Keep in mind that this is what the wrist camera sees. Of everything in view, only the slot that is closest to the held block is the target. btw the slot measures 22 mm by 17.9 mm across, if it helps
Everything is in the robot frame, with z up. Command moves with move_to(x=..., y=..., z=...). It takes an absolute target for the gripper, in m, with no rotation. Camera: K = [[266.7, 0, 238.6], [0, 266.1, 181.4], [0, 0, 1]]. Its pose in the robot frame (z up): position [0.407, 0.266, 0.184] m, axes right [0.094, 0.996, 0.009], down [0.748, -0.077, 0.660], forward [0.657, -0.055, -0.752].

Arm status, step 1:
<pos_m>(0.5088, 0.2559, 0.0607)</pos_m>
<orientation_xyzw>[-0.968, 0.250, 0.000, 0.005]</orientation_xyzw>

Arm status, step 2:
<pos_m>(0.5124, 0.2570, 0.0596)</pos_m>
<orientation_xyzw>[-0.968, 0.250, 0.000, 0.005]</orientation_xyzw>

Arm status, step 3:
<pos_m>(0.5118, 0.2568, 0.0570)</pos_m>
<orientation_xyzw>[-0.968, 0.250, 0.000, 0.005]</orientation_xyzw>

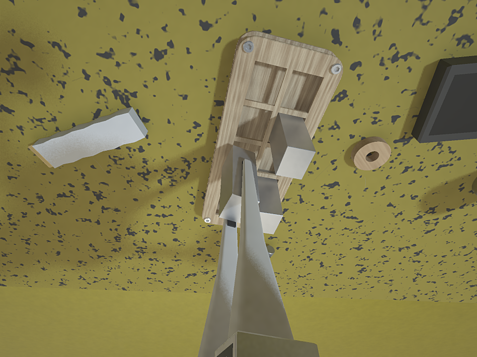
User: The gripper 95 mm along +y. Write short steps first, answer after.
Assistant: Now at (0.5118, 0.2568, 0.0570)
Move by (0.0000, 0.0950, 0.0000)
x: 0.5118 + 0.0000 = 0.5118
y: 0.2568 + 0.0950 = 0.3518
z: 0.0570 + 0.0000 = 0.0570
Answer: move_to(x=0.5118, y=0.3518, z=0.0570)

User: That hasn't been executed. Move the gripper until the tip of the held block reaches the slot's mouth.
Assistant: move_to(x=0.5131, y=0.2605, z=0.0519)
